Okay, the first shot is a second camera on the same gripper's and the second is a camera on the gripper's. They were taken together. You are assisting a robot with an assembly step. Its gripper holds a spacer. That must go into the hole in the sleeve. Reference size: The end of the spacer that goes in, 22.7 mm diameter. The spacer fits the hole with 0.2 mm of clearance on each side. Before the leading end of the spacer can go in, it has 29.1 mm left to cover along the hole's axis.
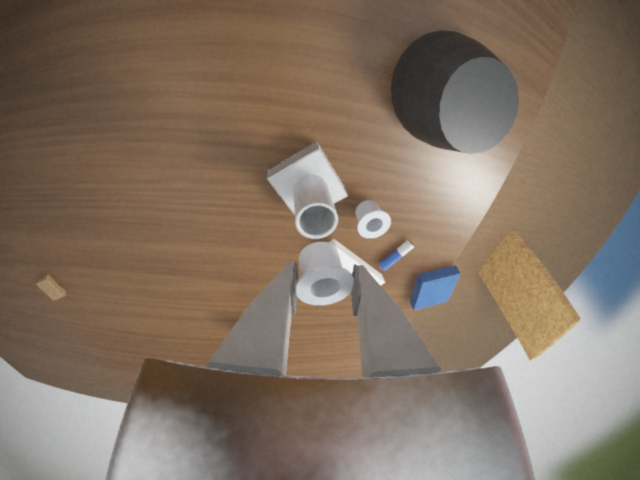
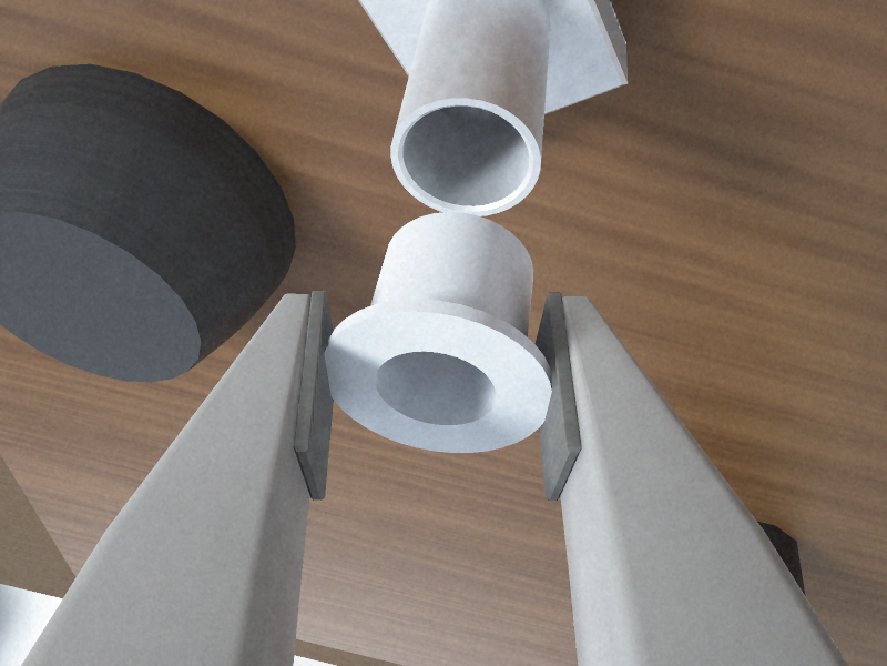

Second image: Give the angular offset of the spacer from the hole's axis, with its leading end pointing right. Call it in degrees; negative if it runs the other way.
+2
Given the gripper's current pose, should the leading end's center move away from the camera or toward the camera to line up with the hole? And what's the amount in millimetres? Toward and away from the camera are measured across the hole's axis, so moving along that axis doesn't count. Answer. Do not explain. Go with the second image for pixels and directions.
Away, 4.3 mm
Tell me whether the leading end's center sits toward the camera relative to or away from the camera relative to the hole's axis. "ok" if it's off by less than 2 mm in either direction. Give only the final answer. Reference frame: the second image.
Toward
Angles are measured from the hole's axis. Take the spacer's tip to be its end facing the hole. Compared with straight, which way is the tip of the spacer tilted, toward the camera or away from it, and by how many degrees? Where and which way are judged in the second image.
Away from the camera, 5°
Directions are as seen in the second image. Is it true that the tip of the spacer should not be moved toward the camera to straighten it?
No
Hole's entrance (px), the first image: (316, 221)
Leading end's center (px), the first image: (319, 256)
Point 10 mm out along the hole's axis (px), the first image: (318, 230)
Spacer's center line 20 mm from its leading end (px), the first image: (324, 284)
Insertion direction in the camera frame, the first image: [-0.14, -0.61, 0.78]
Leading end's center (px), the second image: (458, 270)
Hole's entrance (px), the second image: (465, 162)
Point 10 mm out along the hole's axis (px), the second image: (458, 201)
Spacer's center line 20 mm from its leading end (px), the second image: (438, 374)
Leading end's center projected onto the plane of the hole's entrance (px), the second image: (477, 145)
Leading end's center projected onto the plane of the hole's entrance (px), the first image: (313, 227)
